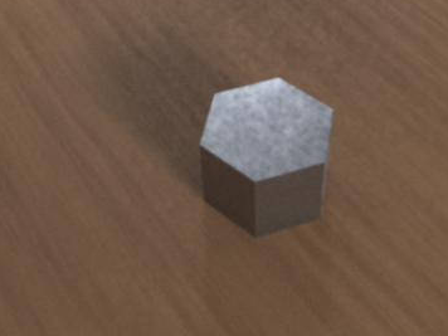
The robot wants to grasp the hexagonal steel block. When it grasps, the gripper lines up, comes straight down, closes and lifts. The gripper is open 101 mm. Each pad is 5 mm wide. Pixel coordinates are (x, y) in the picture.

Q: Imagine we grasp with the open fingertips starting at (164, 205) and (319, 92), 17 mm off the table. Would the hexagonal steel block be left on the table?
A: No
